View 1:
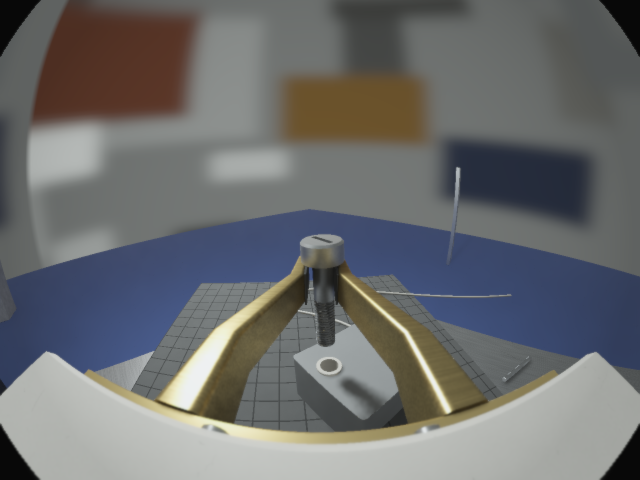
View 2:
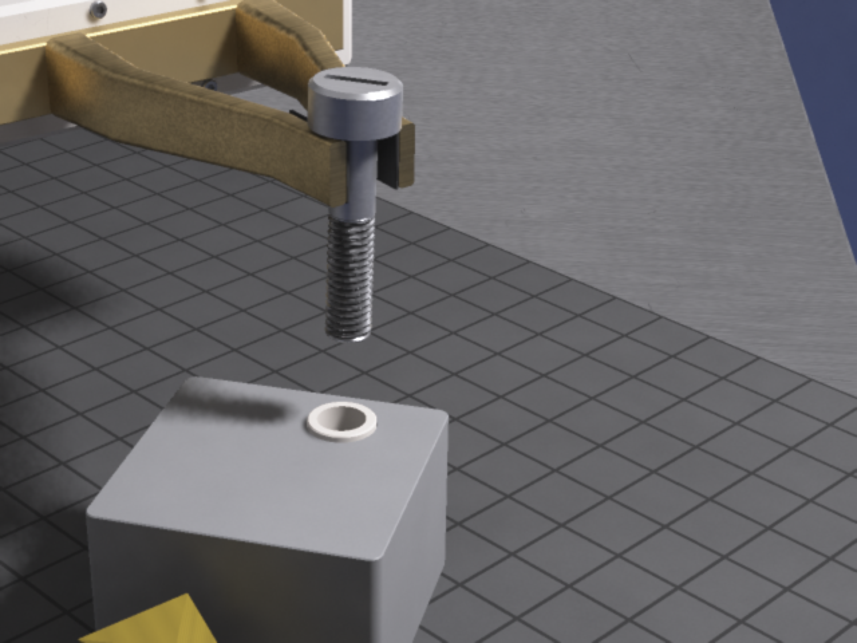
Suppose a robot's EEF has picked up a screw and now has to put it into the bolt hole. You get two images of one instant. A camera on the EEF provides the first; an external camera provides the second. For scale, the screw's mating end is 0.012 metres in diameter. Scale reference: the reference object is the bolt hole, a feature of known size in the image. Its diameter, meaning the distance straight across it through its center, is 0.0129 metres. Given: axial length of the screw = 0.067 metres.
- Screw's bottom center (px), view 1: [325, 341]
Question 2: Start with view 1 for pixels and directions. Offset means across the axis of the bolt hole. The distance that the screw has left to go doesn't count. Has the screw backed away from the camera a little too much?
No
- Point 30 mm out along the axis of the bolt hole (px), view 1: [330, 333]
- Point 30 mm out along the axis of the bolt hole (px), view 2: [341, 315]
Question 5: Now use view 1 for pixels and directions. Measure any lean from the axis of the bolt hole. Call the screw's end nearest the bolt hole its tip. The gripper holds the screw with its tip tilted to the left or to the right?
The tip is tilted to the right.
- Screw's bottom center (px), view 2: [347, 333]
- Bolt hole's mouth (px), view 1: [329, 365]
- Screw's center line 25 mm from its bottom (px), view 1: [324, 309]
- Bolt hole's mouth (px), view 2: [341, 418]
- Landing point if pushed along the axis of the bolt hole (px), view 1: [325, 366]
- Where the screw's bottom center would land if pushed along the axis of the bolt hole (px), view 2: [348, 414]
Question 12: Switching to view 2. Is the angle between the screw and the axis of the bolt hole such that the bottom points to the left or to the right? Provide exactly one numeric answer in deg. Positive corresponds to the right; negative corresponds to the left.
-2
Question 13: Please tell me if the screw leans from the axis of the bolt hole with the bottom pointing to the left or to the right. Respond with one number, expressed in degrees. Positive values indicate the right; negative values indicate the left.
-2
